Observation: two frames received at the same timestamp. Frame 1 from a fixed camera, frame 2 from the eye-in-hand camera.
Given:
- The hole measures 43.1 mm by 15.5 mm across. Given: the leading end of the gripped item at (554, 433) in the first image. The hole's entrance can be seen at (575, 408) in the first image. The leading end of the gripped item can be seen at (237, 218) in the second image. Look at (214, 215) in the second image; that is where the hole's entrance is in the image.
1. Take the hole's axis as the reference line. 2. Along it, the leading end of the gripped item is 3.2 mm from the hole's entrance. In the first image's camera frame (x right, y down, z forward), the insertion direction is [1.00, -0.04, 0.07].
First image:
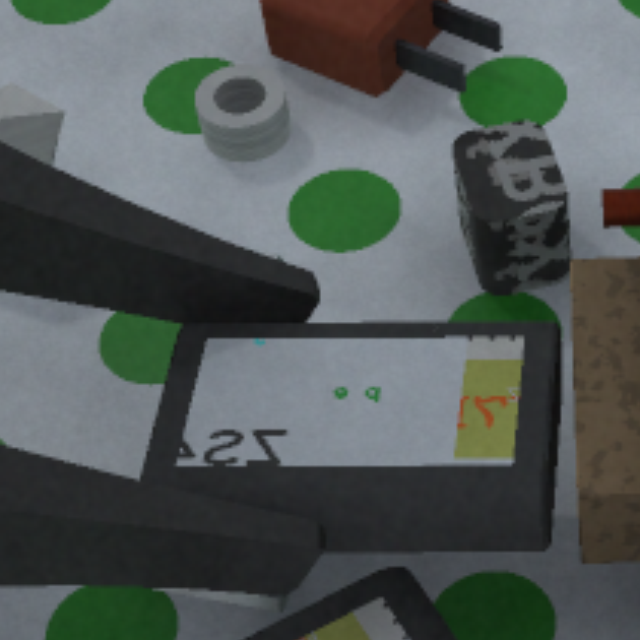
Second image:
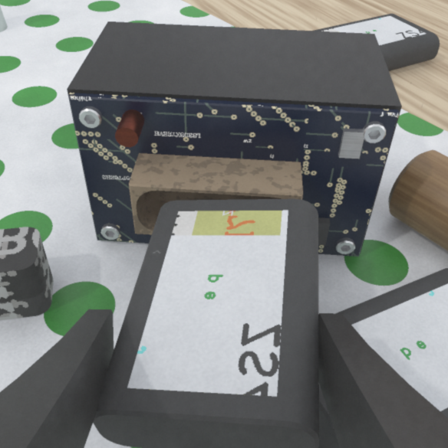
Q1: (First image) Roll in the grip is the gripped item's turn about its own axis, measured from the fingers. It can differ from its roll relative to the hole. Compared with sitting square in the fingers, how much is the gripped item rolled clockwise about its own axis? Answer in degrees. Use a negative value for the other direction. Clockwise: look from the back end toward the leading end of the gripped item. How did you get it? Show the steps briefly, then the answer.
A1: Across its leading end, its midline runs from (552, 402) to (557, 463)
Square in the fingers, that would run from (551, 407) to (557, 458)
So it's rolled about 9° counterclockwise
So: -9
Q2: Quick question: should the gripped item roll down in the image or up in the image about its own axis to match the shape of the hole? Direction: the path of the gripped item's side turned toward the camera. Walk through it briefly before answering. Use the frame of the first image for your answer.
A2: Across its leading end, its midline runs from (552, 402) to (557, 463)
Matched to the hole, that would run from (552, 407) to (557, 458)
So it's rolled about 8° up in the image
So: Down
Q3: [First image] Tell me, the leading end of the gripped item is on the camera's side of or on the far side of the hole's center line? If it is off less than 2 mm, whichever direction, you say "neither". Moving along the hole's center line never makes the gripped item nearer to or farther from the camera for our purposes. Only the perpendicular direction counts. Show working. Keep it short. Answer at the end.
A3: The first image: leading end at (554, 433), hole at (575, 408)
The second image: leading end at (237, 218), hole at (214, 215)
Let g be the gap along the axis, d the offset away from the first image's camera, and s the offset downward in the first image
s ≈ 3.6 mm
In the first image it looks 3.2 mm out along the axis: 1.0 g - 0.01 d = 3.2
In the second image it looks 0.0 mm out along the axis: 0.67 g + 0.63 d + 0.4 s = 0.0
Solving: g = 3.1 mm, d = -5.6 mm
So: Camera's side
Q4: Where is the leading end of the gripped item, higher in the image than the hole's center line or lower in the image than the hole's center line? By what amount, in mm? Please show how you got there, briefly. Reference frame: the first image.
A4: Leading end at (554, 433), hole at (575, 408)
Gap along the axis ≈ 3.2 mm
Pushed straight in, it lands at (575, 432)
Its miss has a component of 23.5 px down in the image
Scale that way ≈ 6.5 px/mm
Offset = 23.5 / 6.5 = 3.6 mm
So: 3.6 mm lower
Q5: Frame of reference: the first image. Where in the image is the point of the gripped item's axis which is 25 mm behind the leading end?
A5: (390, 433)
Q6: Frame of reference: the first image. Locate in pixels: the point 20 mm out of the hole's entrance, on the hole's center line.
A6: (445, 414)
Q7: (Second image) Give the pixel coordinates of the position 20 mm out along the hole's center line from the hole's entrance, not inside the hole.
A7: (208, 269)
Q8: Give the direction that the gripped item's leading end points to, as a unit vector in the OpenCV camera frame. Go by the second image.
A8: [0.13, -0.68, 0.72]
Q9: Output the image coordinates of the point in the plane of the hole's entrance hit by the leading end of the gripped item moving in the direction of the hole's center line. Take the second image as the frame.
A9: (238, 210)
